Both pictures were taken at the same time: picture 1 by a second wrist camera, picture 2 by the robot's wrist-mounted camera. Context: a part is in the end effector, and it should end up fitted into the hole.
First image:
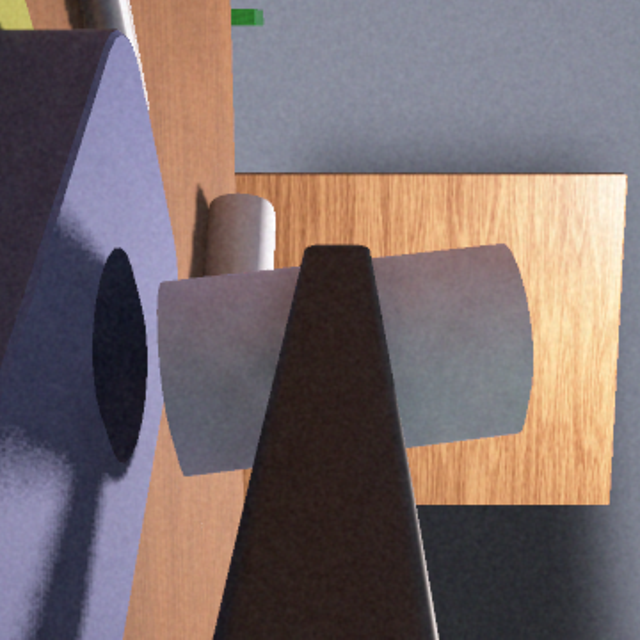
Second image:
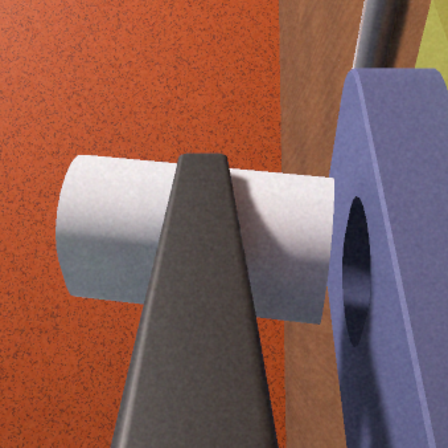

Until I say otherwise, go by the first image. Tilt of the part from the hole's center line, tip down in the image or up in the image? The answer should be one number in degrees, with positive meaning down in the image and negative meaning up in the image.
7
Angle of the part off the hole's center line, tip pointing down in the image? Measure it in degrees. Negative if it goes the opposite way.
7
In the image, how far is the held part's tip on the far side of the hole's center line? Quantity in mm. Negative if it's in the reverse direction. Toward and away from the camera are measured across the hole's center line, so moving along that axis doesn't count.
5.1
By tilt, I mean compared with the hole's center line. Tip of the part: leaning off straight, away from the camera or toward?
Toward
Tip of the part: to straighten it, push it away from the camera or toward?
Away
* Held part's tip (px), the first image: [174, 380]
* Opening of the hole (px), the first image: [123, 356]
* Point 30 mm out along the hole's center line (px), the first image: [345, 356]
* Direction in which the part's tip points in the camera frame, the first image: [-0.99, 0.11, -0.09]
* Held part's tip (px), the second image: [326, 251]
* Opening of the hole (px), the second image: [354, 272]
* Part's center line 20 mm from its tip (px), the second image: [220, 240]
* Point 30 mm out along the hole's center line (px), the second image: [199, 272]
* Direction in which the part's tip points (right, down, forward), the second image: [0.99, 0.09, -0.11]
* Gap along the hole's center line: 6.1 mm
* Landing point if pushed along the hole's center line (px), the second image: [358, 251]
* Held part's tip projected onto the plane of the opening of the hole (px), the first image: [131, 380]
